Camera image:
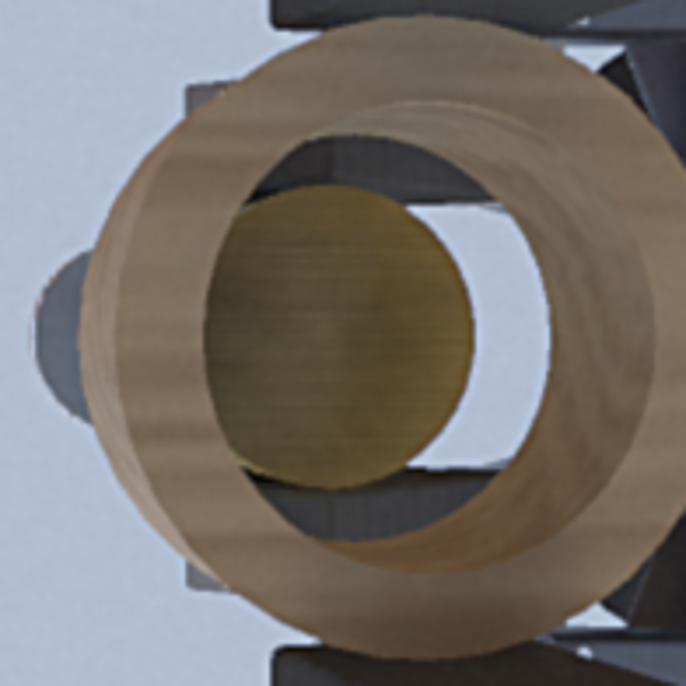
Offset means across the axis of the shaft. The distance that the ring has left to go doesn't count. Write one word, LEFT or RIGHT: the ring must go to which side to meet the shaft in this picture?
RIGHT
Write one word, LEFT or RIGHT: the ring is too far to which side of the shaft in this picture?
LEFT
